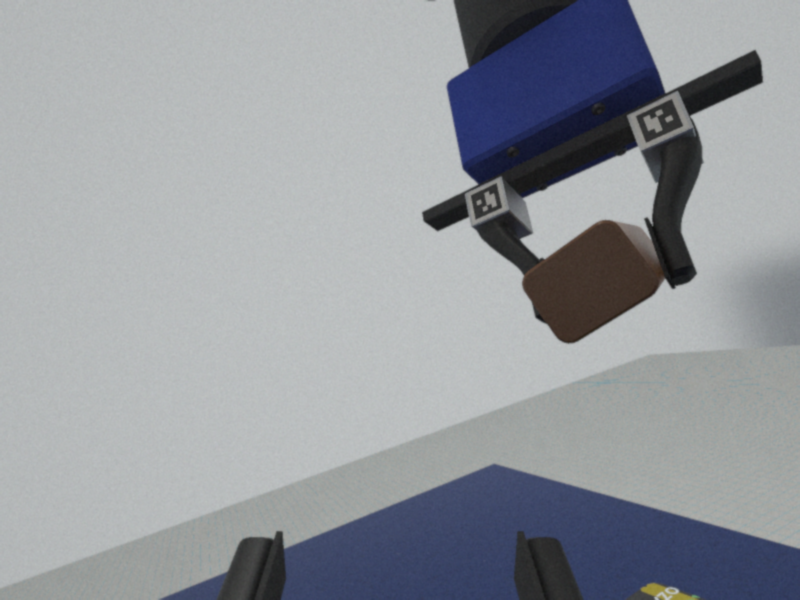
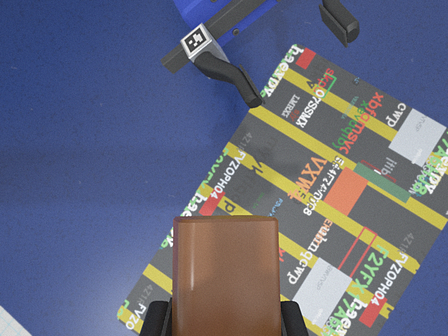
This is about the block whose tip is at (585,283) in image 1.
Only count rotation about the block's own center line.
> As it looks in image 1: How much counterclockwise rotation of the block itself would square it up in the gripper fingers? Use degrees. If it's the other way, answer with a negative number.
-14.9
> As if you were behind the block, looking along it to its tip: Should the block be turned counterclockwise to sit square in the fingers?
yes
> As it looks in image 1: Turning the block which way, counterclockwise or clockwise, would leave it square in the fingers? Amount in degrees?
clockwise, 14.9°
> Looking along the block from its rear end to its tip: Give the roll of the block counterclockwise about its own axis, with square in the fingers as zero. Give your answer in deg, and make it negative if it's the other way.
-14.9
